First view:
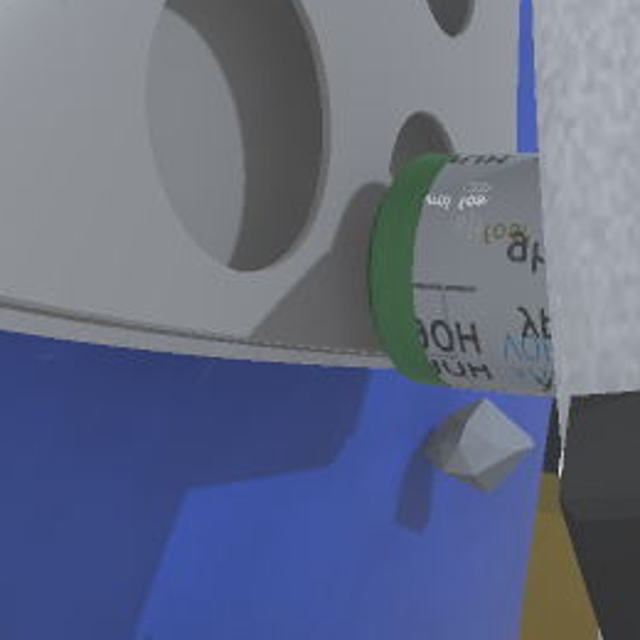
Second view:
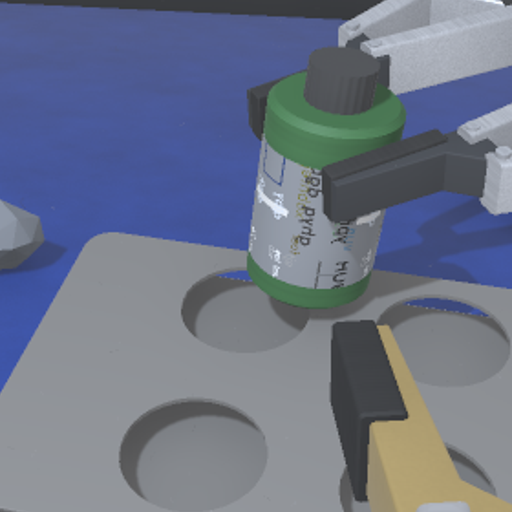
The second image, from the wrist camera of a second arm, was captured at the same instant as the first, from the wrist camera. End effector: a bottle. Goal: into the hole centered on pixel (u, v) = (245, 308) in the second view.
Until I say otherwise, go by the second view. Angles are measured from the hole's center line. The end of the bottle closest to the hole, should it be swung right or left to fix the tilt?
It should be swung right.
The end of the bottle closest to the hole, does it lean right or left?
It leans left.
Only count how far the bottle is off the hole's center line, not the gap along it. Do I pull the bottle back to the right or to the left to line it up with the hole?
left
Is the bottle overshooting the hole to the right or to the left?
right
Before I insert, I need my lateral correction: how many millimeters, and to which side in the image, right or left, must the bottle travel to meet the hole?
20.7 mm, left
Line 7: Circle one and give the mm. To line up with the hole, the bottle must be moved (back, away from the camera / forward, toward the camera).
Forward, toward the camera, 10.8 mm
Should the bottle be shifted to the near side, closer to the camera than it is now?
Yes
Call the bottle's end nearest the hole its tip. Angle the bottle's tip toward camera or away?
away
